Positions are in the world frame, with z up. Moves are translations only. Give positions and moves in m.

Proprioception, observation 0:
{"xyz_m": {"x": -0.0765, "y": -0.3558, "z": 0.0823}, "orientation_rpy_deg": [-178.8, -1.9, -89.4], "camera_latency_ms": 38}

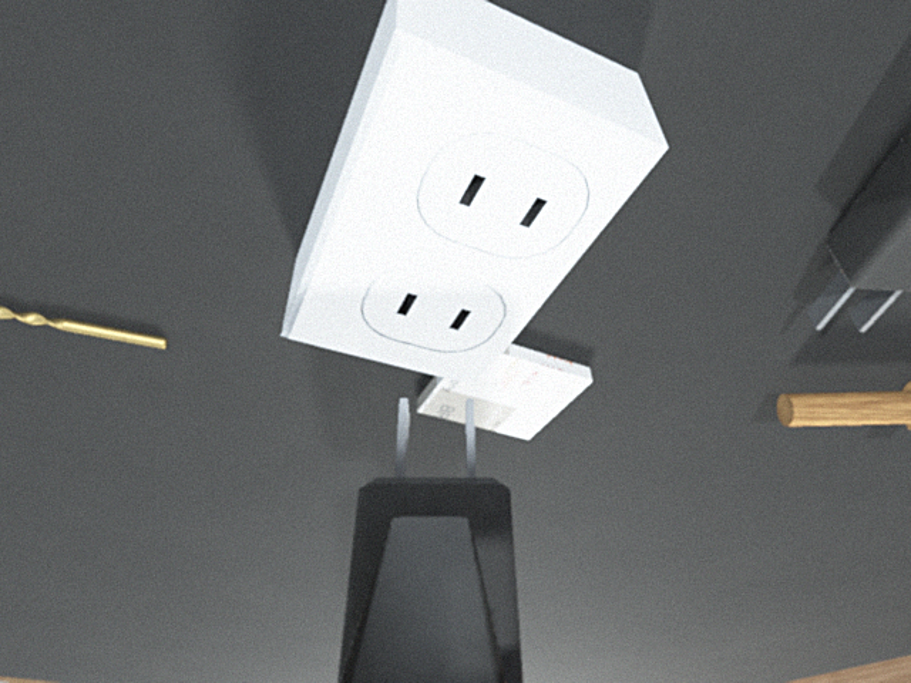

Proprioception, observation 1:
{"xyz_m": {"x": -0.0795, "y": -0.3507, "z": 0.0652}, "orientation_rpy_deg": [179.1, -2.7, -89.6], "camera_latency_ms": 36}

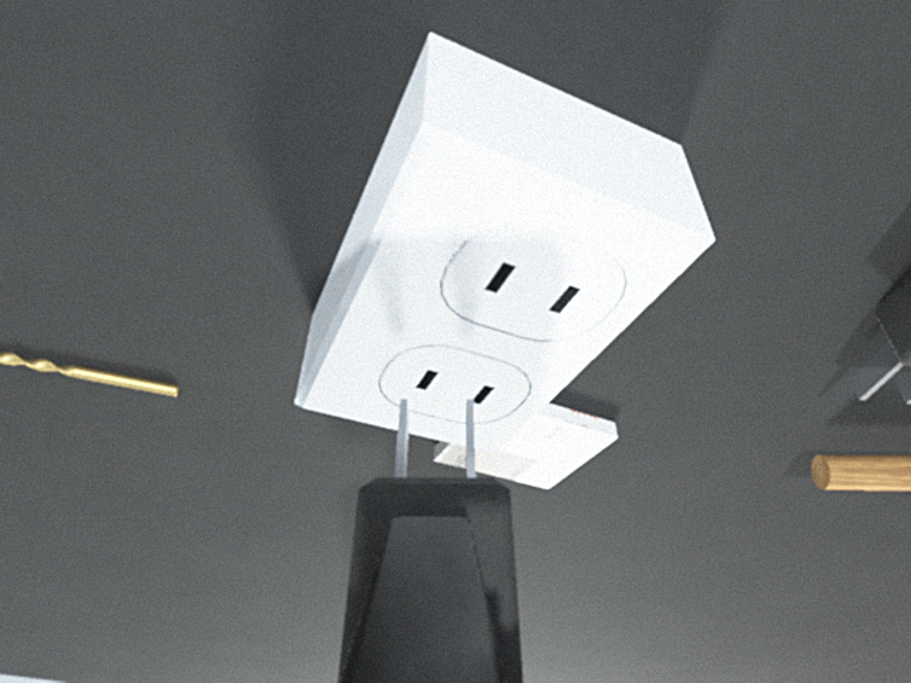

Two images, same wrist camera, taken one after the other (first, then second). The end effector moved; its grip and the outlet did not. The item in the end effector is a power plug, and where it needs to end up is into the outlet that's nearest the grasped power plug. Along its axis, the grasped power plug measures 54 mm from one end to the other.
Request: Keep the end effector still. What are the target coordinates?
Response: {"x": -0.0795, "y": -0.3507, "z": 0.0652}

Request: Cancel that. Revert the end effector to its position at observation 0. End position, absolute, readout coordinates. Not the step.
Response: {"x": -0.0765, "y": -0.3558, "z": 0.0823}
